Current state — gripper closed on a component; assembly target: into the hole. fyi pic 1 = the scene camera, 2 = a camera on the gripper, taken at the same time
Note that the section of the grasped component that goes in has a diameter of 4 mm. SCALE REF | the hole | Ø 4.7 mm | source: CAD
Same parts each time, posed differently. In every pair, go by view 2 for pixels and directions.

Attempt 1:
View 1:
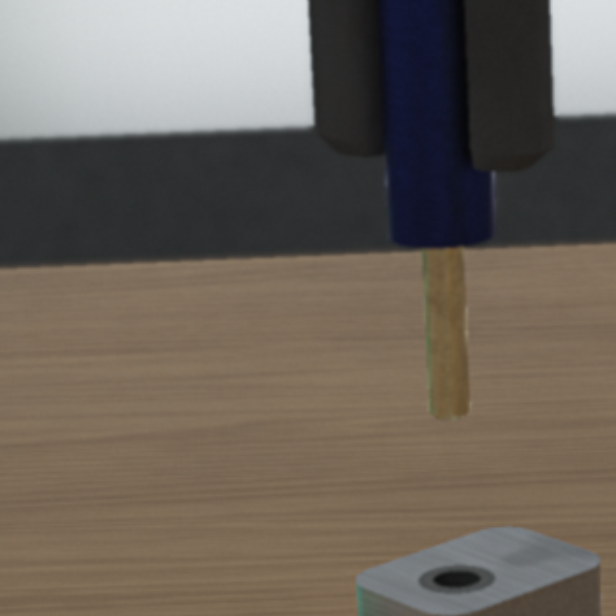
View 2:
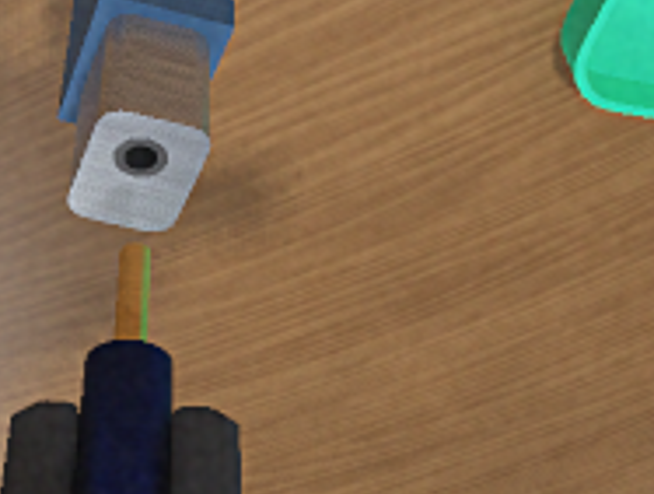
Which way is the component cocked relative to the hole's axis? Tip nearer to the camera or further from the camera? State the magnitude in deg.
0°
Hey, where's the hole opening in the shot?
(140, 157)

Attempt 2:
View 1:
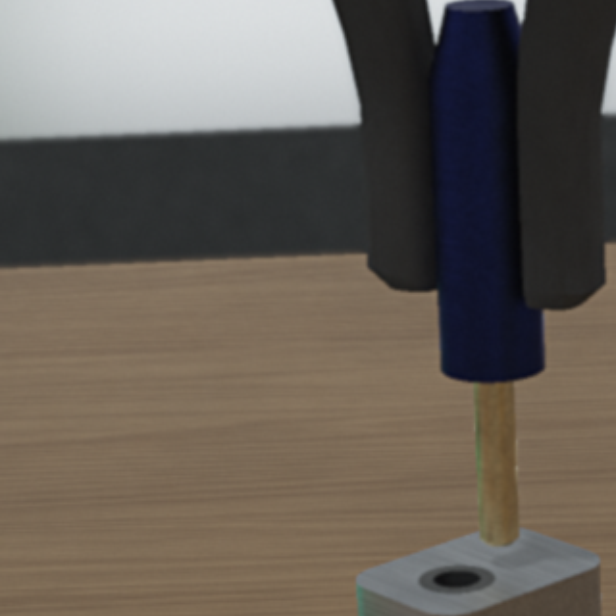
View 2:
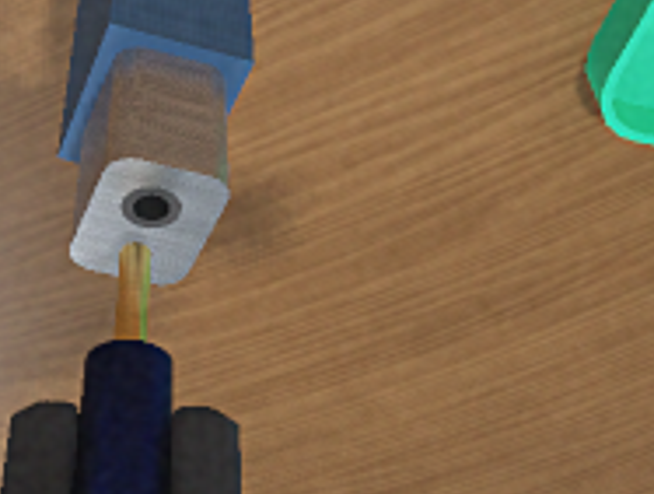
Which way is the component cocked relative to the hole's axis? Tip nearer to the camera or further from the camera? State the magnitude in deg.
0°
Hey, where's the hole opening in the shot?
(151, 207)

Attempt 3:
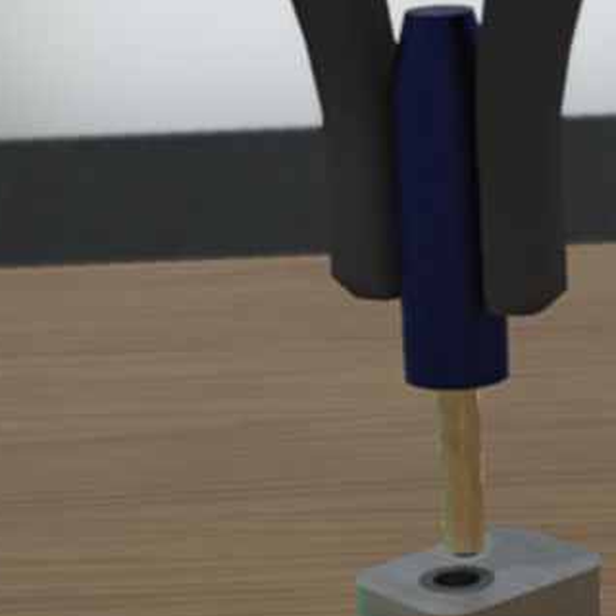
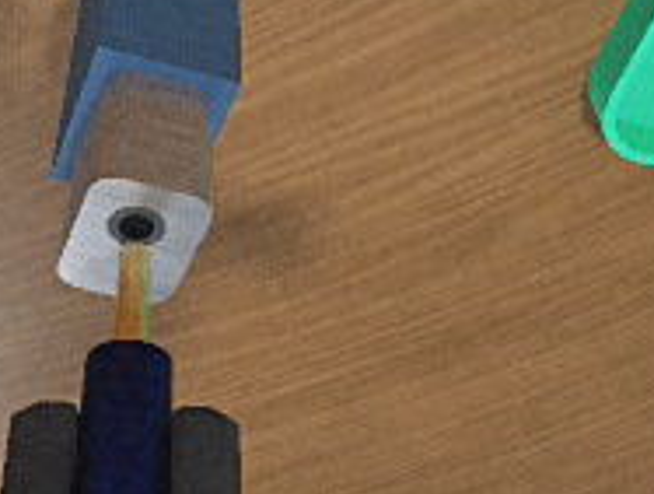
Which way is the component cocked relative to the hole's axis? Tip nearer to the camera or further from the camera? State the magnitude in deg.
1° nearer
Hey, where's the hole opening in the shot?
(136, 226)

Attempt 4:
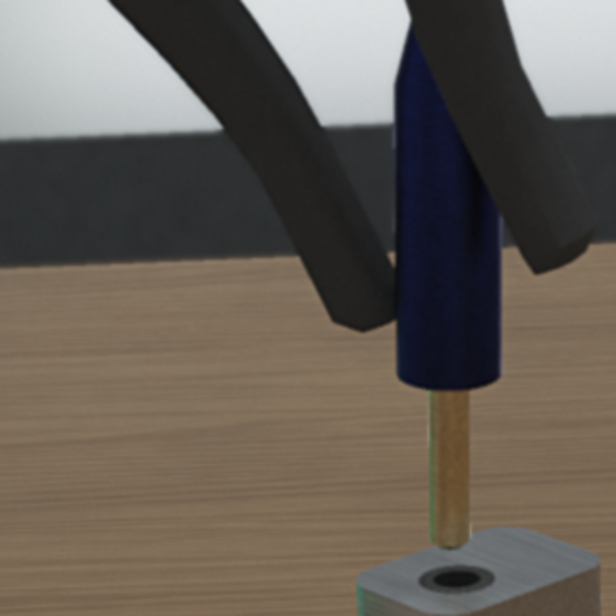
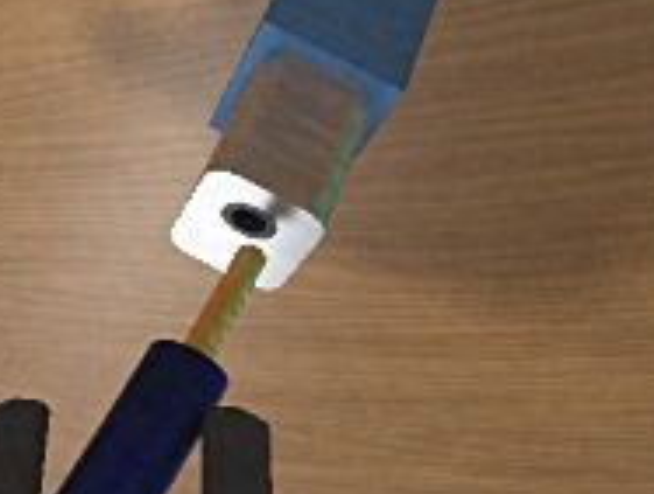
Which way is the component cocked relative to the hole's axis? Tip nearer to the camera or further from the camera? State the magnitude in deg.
1° further
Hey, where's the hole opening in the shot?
(248, 220)

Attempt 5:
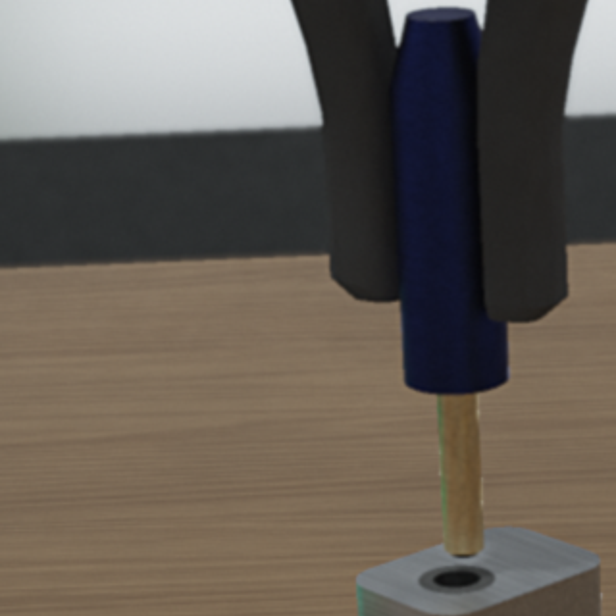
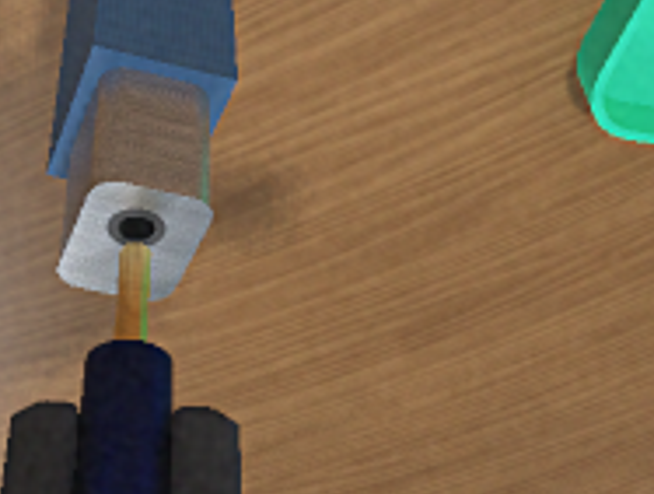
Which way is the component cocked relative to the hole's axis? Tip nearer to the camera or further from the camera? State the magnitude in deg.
1° further
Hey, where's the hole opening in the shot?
(136, 228)
